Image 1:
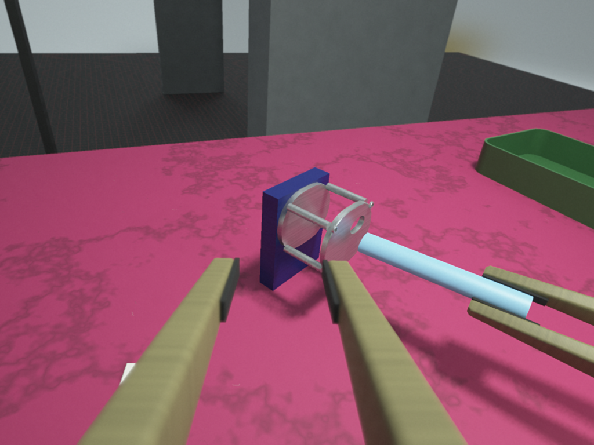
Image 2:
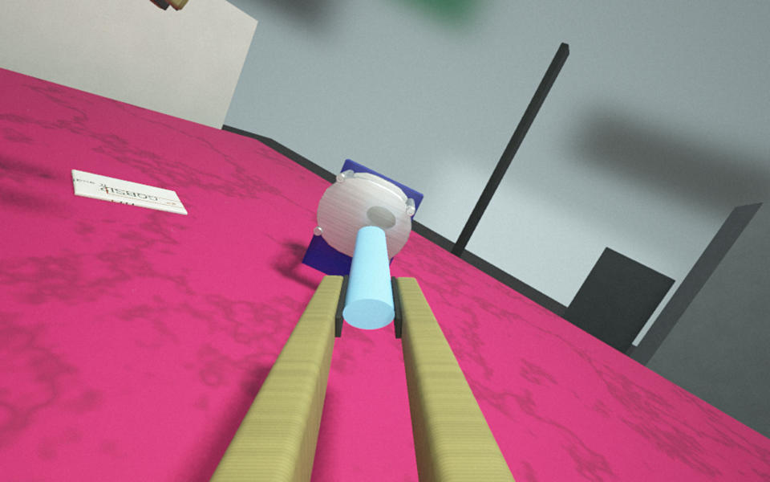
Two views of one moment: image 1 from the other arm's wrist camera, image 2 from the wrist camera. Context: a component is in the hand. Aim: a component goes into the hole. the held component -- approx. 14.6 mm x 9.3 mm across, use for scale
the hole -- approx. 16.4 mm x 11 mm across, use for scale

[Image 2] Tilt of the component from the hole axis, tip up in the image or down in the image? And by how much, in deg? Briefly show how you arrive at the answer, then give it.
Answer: Tip at (370, 235)
50 mm back along its center line: (370, 264)
If it were straight, that would be at (359, 263)
The difference has a component of 1.5 px down in the image
At about 2.44 px/mm, that's 1.5 / 2.44 = 0.6 mm
Its rear end leans asin(0.6 / 50) = 1° that way, so its tip points up in the image
Answer: 1° up

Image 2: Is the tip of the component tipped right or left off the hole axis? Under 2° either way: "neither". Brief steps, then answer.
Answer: Tip at (370, 235)
50 mm back along its center line: (370, 264)
If it were straight, that would be at (359, 263)
The difference has a component of 10.9 px right
At about 2.53 px/mm, that's 10.9 / 2.53 = 4.3 mm
Its rear end leans asin(4.3 / 50) = 5° that way, so its tip points left
Answer: left

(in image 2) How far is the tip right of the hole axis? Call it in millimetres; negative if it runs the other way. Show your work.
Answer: Tip at (370, 235), hole at (381, 217)
Gap along the axis ≈ 6.6 mm
Pushed straight in, it lands at (372, 232)
Its miss has a component of 9.3 px left
Scale that way ≈ 1.88 px/mm
Offset = 9.3 / 1.88 = 4.9 mm
Answer: -4.9

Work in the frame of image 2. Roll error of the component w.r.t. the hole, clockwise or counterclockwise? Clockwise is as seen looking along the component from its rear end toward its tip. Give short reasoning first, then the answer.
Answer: Across its tip, its midline runs from (356, 234) to (384, 235)
Matched to the hole, that would run from (358, 229) to (383, 240)
So it's rolled about 23° counterclockwise
Answer: counterclockwise

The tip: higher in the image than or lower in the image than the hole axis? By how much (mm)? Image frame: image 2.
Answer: 8.1 mm lower

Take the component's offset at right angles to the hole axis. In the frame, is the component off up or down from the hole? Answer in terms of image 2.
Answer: down
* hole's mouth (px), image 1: (357, 224)
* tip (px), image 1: (363, 242)
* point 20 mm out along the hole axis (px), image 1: (385, 237)
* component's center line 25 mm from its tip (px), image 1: (400, 257)
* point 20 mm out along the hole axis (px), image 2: (378, 224)
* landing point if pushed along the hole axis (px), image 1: (354, 237)

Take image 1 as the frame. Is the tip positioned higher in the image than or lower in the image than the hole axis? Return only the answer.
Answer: lower

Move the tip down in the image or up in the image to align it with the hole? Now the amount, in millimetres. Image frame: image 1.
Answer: 8.3 mm up

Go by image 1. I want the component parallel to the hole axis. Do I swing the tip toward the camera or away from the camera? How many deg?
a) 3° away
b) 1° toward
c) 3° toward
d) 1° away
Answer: a

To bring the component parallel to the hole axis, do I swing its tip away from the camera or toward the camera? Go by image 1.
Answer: away
